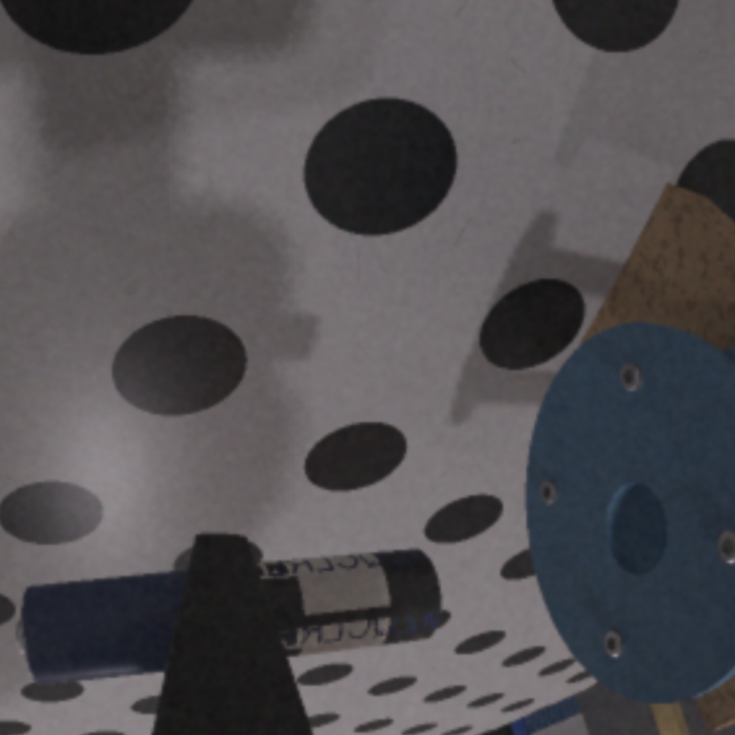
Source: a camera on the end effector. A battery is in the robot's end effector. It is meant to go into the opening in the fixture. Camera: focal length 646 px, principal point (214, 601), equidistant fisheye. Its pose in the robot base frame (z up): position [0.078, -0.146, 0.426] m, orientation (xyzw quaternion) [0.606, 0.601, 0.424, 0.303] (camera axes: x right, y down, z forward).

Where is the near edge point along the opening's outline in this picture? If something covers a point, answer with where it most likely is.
(667, 524)
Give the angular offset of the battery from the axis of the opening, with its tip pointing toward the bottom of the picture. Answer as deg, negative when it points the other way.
0
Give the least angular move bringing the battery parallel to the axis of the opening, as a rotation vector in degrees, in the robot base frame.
[0, 0, 0]
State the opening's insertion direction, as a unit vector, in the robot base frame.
[-0.01, 1.00, 0.00]
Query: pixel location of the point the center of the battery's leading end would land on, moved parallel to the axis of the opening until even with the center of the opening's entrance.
(644, 568)
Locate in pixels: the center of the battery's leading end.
(422, 593)
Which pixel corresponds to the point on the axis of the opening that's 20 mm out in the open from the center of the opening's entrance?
(528, 536)
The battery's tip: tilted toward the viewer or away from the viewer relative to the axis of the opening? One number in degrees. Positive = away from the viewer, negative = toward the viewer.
0
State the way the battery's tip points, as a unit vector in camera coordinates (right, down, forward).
[0.99, -0.10, 0.12]
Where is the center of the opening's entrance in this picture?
(635, 528)
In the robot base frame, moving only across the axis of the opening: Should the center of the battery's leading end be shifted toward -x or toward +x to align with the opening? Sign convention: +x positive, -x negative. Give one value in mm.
-1.7
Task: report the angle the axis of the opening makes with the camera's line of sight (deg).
45
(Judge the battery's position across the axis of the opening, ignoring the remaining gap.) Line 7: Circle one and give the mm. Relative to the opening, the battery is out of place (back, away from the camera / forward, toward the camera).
Forward, toward the camera, 1.2 mm
